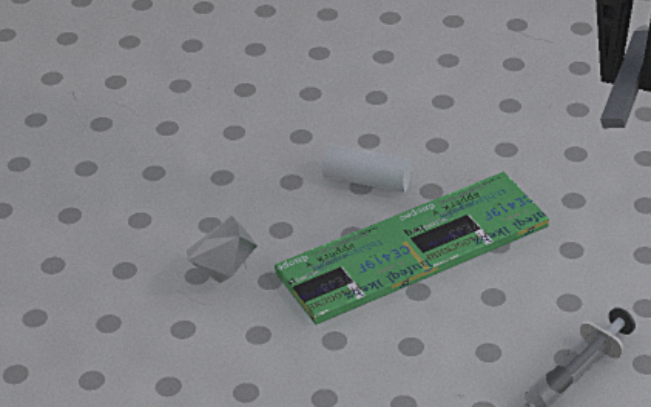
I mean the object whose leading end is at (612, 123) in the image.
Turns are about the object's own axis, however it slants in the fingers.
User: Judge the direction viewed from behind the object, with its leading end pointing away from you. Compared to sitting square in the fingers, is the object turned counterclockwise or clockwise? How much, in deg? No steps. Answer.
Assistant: Clockwise, 18°
